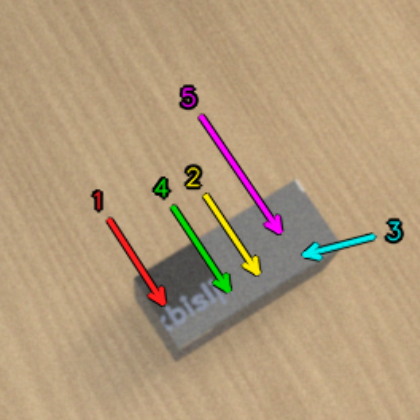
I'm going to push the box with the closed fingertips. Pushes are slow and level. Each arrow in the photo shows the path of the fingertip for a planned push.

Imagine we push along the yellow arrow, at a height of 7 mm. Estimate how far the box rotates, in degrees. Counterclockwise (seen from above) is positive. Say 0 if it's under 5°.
-41
